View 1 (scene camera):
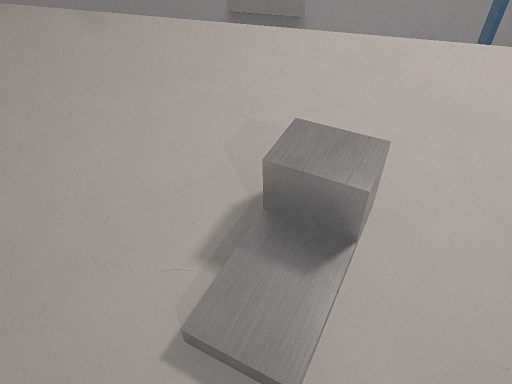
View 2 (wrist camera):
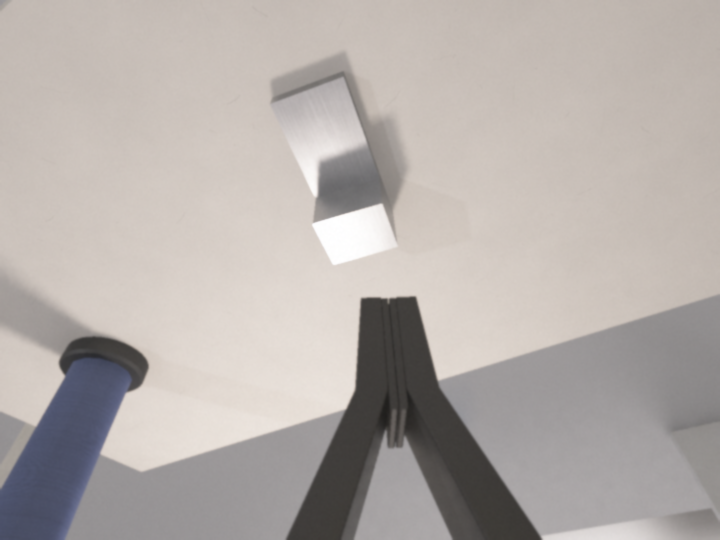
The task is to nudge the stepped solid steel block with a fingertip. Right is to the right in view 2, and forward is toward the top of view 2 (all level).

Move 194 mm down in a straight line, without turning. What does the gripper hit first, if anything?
Nothing
